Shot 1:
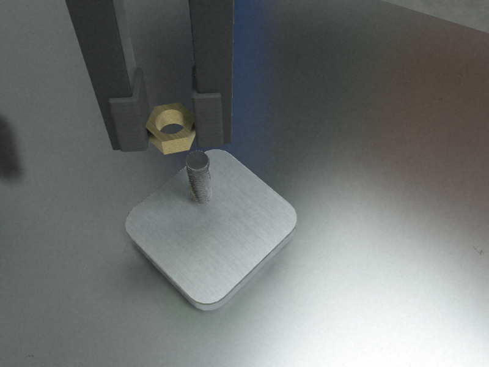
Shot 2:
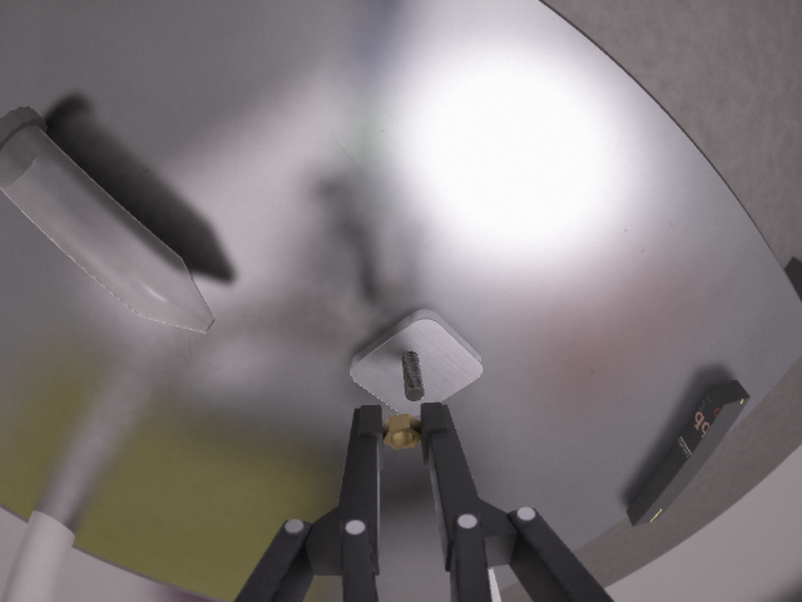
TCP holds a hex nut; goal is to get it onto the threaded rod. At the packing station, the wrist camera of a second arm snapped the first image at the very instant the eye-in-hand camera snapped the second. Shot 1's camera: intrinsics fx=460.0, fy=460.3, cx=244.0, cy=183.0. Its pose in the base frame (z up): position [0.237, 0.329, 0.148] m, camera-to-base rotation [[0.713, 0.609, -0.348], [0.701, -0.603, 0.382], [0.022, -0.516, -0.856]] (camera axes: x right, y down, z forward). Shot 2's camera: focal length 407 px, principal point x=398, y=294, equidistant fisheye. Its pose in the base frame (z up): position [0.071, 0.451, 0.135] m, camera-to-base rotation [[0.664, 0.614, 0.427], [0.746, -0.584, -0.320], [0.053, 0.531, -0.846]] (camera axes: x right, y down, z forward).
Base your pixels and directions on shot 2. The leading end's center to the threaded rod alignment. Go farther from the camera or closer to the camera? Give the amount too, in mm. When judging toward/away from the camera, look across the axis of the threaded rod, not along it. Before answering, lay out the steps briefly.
Shot 2: leading end at x=401, y=424, threaded rod at x=414, y=395
Shot 1: leading end at x=173, y=135, threaded rod at x=197, y=159
Let g be the gap along the axis, d the offset away from shot 2's camera, and s the offset to the right in shot 2
s ≈ -6.3 mm
In shot 2 it looks 10.5 mm out along the axis: 0.73 g + 0.69 d + 0.02 s = 10.5
In shot 1 it looks 8.1 mm out along the axis: 0.56 g - 0.83 d = 8.1
Solving: g = 14.5 mm, d = 0.0 mm
Answer: 0.0 mm
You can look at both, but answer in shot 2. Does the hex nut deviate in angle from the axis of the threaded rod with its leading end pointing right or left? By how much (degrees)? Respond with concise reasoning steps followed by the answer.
Leading end at x=401, y=424
10 mm back along its center line: x=403, y=446
If it were straight, that would be at x=402, y=445
The difference has a component of 0.2 px right
At about 2.79 px/mm, that's 0.2 / 2.79 = 0.1 mm
Its tail end leans asin(0.1 / 10) = 1° that way, so its leading end points left
Answer: Left, 1°
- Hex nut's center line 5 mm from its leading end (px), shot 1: x=171, y=125
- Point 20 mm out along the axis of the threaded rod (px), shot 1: x=192, y=121
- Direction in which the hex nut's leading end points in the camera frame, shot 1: [-0.03, 0.49, 0.87]
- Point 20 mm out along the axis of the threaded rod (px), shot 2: x=419, y=434
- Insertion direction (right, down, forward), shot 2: [-0.05, -0.53, 0.85]
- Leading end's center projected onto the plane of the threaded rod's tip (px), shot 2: x=399, y=396
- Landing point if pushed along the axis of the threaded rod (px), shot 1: x=177, y=162
